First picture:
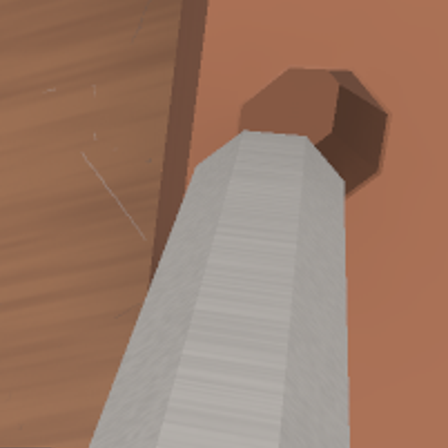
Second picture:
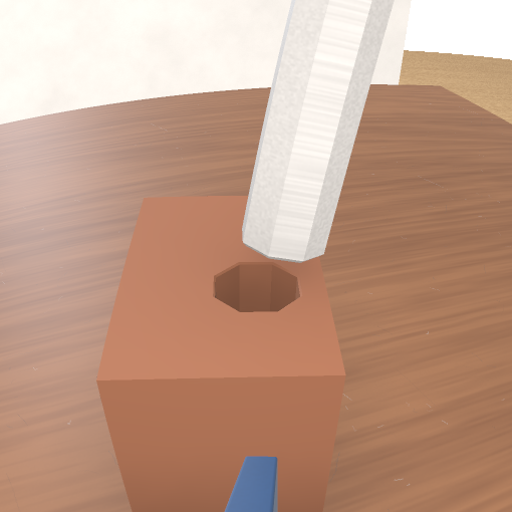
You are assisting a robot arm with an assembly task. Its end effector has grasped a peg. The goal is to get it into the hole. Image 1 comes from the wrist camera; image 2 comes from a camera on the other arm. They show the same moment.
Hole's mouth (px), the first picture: (309, 139)
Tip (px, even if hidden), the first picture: (264, 198)
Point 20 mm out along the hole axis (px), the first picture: (331, 161)
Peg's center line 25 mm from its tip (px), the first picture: (255, 249)
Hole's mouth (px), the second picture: (257, 285)
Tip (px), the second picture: (281, 244)
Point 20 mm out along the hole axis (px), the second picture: (259, 221)
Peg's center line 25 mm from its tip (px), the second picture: (301, 160)
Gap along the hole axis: 7.7 mm
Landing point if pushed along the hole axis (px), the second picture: (280, 267)
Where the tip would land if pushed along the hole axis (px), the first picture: (258, 189)

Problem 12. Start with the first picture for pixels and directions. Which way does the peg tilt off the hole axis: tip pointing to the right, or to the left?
Right

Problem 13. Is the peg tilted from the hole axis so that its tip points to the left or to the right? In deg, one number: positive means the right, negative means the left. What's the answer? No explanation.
9

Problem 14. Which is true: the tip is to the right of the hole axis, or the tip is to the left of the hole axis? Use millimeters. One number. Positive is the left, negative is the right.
7.2

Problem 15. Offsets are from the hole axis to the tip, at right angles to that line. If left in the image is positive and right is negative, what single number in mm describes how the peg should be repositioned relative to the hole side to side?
-7.2 mm

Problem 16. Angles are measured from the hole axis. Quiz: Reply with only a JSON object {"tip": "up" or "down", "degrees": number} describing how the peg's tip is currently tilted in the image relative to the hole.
{"tip": "up", "degrees": 5}

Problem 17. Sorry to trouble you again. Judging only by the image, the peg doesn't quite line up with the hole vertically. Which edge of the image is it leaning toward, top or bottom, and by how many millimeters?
Bottom, 8.8 mm

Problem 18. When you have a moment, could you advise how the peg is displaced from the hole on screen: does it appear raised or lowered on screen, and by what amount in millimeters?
Lowered, 8.8 mm

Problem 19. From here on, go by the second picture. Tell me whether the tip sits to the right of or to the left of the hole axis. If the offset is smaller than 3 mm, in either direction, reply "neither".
Right

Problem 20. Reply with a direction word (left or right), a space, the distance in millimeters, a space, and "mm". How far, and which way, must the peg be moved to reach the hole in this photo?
left 6.2 mm
